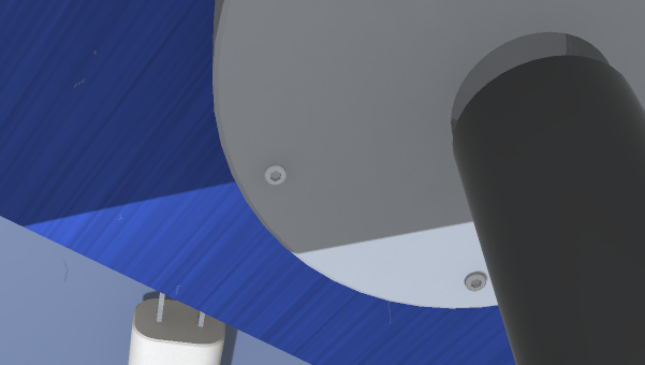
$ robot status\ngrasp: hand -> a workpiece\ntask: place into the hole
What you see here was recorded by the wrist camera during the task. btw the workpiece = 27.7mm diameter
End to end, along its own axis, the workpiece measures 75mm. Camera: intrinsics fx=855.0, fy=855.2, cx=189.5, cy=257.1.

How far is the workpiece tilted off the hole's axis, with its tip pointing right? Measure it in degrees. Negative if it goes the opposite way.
0
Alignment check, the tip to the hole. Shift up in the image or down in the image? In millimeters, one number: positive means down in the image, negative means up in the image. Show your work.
Tip at (538, 124), hole at (532, 110)
Gap along the axis ≈ 13.2 mm
Pushed straight in, it lands at (515, 92)
Its miss has a component of 18.0 px up in the image
Scale that way ≈ 5.52 px/mm
Offset = 18.0 / 5.52 = 3.3 mm
Answer: 3.3
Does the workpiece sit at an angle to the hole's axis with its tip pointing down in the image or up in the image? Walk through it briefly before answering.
Tip at (538, 124)
30 mm back along its center line: (595, 255)
If it were straight, that would be at (610, 217)
The difference has a component of 41.9 px down in the image
At about 6.69 px/mm, that's 41.9 / 6.69 = 6.3 mm
Its rear end leans asin(6.3 / 30) = 12° that way, so its tip points up in the image
Answer: Up
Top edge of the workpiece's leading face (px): (560, 59)
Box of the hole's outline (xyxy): [451, 32, 615, 180]
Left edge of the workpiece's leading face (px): (464, 122)
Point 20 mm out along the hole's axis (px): (571, 161)
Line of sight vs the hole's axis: 30°
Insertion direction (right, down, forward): [0.03, -0.54, 0.84]
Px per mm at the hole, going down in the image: 5.5
